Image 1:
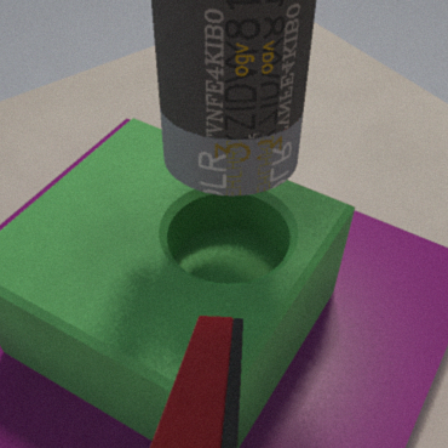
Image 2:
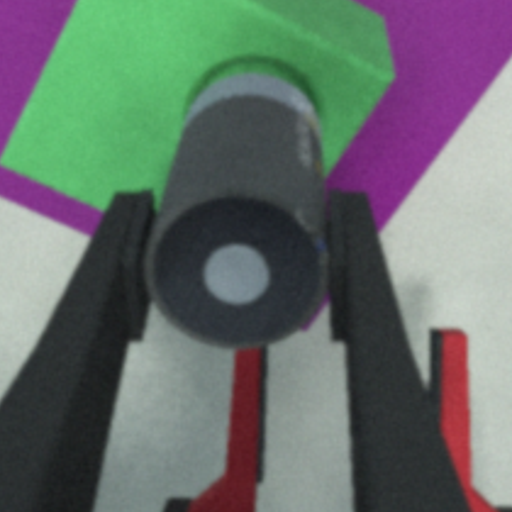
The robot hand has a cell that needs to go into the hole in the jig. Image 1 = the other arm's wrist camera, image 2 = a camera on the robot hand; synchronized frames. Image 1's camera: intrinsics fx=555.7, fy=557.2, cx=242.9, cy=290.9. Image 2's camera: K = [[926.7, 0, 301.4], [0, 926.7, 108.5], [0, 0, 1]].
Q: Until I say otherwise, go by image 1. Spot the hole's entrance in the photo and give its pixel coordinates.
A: [228, 230]
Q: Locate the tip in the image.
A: [231, 157]
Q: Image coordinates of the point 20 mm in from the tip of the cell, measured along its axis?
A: [232, 78]
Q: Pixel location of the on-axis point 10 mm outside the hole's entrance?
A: [229, 202]
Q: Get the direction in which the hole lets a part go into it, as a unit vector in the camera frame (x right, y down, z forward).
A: [-0.03, 0.61, 0.80]
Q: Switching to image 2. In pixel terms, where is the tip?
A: [252, 138]
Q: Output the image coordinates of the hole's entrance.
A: [255, 120]
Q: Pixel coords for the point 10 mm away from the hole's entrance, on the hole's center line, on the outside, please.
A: [253, 139]
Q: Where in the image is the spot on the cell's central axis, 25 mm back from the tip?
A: [247, 183]
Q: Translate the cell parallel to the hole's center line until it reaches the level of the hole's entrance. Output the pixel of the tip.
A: [256, 100]
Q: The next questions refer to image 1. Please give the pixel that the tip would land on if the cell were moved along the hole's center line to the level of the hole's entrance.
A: [230, 214]
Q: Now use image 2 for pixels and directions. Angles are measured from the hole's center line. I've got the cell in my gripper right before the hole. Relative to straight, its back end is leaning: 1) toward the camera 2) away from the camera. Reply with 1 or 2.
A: 1
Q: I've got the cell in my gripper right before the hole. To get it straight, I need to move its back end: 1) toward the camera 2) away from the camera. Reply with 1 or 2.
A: 2
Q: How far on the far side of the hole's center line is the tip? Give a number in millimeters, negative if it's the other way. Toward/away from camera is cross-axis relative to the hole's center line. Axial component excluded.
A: -6.0
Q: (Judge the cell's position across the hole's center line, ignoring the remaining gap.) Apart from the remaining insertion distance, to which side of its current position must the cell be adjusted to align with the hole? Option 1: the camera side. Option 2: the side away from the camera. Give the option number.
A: 2
